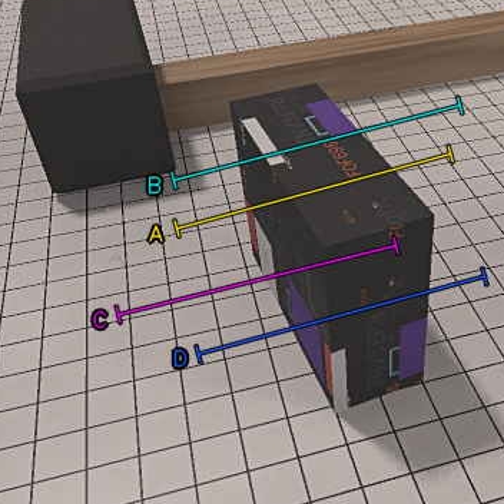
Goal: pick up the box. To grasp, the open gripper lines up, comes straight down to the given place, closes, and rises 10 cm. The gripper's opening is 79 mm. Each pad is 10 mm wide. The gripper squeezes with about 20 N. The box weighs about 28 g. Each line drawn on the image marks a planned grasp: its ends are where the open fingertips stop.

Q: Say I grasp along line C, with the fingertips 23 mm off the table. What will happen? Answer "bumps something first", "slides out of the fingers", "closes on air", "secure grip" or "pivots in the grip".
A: secure grip
